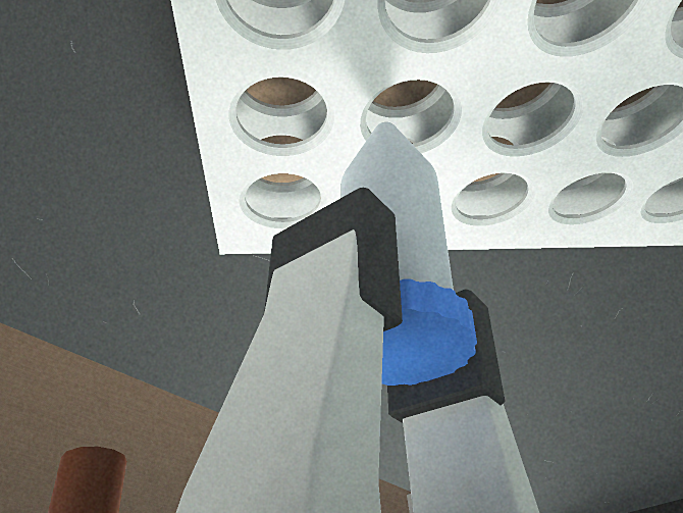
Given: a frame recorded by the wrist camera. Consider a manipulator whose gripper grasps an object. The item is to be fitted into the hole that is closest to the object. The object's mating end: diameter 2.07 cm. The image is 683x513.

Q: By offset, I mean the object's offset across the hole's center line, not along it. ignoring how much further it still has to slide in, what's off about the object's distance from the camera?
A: it's too close
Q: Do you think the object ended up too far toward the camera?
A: Yes
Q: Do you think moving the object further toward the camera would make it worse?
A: Yes
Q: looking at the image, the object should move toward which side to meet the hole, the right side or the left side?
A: the right side
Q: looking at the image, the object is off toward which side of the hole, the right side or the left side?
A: the left side
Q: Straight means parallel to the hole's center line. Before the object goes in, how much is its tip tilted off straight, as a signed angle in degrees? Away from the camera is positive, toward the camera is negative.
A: +7°
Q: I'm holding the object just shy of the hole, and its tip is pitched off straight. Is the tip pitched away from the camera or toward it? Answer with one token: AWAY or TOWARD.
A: AWAY
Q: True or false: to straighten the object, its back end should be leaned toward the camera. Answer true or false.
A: false
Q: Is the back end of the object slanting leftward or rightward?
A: It slants leftward.
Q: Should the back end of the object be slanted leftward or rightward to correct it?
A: It should be slanted rightward.
